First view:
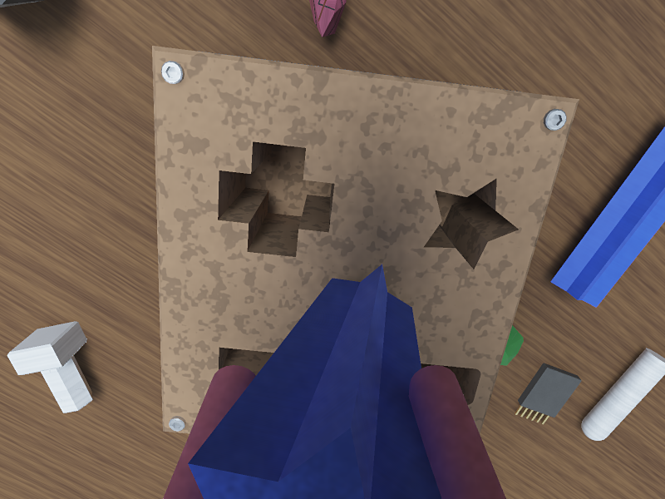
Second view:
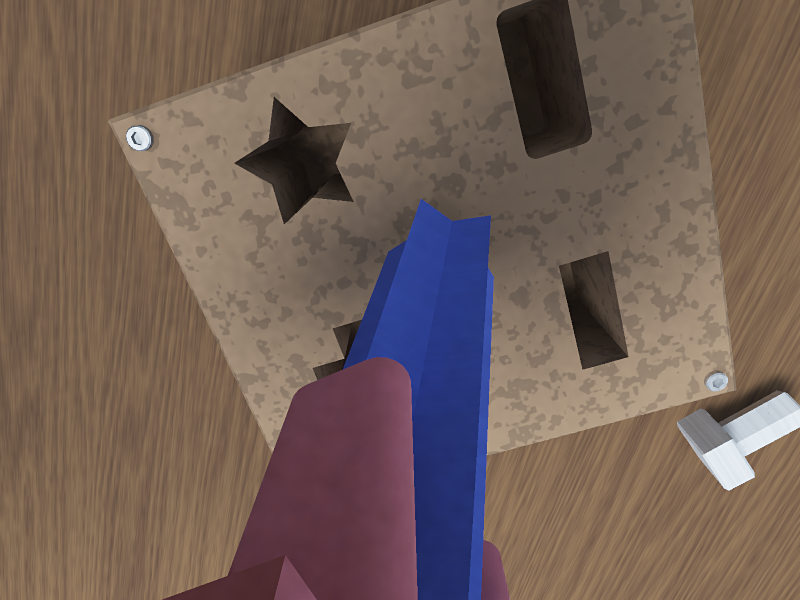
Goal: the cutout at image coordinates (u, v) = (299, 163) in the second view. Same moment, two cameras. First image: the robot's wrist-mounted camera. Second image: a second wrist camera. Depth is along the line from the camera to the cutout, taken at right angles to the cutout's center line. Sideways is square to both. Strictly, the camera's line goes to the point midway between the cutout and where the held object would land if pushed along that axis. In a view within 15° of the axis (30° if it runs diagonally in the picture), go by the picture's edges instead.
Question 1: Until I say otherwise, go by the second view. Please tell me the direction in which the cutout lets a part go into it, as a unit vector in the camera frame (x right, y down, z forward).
[0.00, -0.35, 0.94]
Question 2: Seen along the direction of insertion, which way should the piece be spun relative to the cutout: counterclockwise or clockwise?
It should be spun clockwise.
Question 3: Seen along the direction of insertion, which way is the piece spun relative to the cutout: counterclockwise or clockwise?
It's spun counterclockwise.
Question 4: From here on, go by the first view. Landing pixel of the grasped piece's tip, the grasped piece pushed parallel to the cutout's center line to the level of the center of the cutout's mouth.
(365, 292)
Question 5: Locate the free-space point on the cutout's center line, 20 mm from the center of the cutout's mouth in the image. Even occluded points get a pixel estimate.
(494, 249)
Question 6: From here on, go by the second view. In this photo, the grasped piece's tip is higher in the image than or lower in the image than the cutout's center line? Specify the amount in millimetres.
Lower, 17 mm
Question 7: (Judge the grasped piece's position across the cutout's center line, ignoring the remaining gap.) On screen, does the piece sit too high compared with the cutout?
No
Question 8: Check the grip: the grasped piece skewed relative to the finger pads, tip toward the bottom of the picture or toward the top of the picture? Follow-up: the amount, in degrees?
Up, 8 degrees
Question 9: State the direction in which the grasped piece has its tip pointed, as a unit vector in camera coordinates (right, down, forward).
[0.16, -0.55, 0.82]
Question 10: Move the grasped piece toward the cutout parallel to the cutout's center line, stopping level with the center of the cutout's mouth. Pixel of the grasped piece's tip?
(442, 240)
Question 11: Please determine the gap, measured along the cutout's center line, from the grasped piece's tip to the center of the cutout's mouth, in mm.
8 mm
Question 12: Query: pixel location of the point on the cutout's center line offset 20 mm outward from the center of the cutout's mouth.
(278, 176)
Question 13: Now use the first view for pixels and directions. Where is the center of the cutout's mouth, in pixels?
(469, 224)
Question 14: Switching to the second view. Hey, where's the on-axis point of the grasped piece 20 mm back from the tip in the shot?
(434, 301)
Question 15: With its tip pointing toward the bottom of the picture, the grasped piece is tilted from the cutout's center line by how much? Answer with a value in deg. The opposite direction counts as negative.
-13
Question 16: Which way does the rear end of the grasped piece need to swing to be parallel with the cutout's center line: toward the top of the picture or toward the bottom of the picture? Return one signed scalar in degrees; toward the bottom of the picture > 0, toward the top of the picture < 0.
-13
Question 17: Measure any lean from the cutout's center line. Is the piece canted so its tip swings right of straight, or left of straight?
Right
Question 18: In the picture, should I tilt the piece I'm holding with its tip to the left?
Yes
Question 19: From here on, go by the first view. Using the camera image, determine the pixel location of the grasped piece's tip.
(367, 305)
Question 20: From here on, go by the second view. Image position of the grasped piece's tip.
(444, 249)
